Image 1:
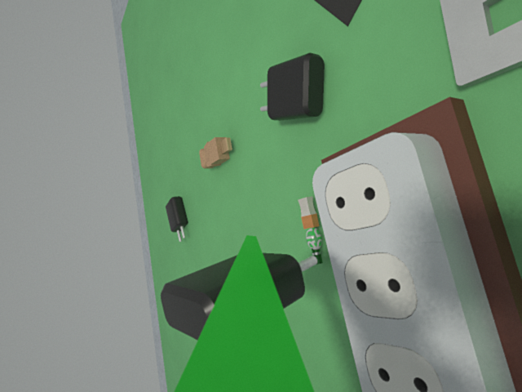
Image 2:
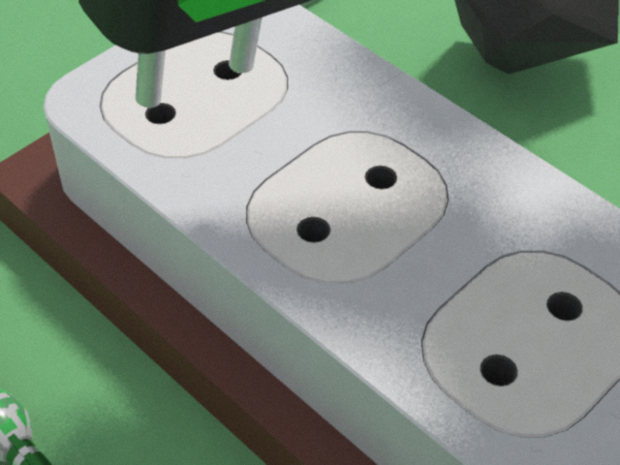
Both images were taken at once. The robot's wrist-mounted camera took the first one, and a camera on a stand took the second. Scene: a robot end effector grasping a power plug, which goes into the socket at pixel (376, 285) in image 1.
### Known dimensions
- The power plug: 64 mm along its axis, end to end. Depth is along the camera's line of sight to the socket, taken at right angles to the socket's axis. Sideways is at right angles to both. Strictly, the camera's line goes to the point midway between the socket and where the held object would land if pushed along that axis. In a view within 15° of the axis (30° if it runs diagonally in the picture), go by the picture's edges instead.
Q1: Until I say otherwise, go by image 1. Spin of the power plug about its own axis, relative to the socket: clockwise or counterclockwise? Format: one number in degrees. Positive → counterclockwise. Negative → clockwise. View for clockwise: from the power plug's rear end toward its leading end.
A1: -9

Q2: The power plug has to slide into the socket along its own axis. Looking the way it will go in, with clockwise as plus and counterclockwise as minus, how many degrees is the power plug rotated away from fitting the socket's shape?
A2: +9°

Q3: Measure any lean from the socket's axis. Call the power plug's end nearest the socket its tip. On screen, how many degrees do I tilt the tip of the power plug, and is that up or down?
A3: 8°, down

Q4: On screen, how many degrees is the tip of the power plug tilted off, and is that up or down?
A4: 8°, up

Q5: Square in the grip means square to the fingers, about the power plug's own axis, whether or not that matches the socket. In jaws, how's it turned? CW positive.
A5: -28°

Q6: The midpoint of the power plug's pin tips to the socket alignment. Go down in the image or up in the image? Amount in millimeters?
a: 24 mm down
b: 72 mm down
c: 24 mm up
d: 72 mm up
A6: a

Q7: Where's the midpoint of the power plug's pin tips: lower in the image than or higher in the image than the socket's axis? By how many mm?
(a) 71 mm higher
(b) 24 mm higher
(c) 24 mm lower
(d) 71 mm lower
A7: b

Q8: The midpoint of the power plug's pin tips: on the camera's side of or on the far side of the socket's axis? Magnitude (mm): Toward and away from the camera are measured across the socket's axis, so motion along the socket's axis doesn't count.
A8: Far side, 14 mm

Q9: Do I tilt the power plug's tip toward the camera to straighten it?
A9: Yes.

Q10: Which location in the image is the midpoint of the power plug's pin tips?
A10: [299, 258]

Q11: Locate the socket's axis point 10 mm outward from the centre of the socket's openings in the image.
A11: [364, 290]

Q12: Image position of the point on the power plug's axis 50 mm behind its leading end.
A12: [215, 300]

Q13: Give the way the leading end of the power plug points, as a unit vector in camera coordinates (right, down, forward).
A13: [0.73, -0.19, 0.66]

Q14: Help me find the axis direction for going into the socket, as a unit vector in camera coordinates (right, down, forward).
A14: [0.82, -0.10, 0.56]

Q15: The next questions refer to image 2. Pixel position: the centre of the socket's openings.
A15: [348, 202]

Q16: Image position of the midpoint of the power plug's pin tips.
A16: [195, 83]

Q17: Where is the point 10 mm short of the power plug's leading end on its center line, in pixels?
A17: [201, 39]

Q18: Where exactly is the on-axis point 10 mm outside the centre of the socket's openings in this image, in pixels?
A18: [350, 167]

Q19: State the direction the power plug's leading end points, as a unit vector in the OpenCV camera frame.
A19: [-0.17, 0.62, 0.76]

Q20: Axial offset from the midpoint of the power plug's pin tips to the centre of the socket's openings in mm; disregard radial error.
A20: 29 mm

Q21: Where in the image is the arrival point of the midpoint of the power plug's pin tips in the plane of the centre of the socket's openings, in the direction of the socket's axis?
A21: [205, 196]

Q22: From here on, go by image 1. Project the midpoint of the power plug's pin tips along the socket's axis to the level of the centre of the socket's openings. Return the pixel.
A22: [339, 247]

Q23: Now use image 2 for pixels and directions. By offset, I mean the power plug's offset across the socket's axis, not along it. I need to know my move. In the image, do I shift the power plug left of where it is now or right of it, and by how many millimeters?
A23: Right of it, 27 mm

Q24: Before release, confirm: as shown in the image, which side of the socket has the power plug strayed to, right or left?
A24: Left
